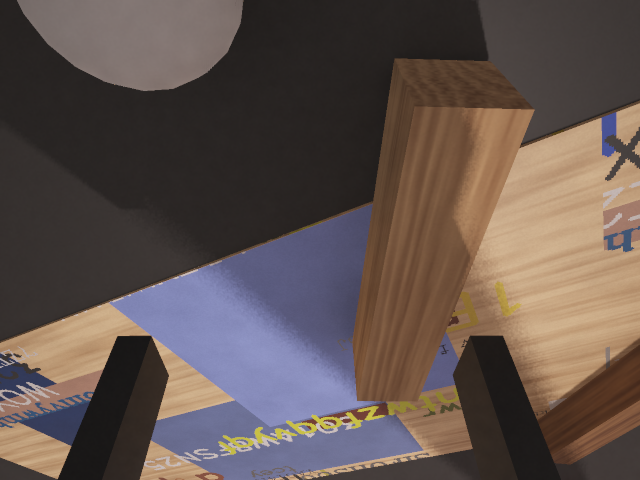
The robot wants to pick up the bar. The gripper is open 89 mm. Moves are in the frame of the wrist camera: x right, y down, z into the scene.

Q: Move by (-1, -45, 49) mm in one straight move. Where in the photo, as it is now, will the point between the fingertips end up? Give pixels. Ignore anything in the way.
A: (312, 215)

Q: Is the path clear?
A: No

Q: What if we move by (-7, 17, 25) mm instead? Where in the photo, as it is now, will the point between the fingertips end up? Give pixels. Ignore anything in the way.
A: (294, 385)

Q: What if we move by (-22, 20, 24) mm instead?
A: (252, 395)
